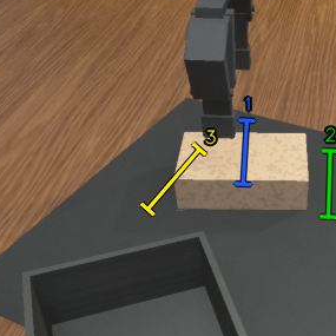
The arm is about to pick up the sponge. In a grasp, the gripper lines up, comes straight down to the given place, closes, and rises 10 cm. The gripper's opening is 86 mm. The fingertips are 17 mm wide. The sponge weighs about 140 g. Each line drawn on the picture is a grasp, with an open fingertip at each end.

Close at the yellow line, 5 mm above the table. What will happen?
It slips out as the fingers close.
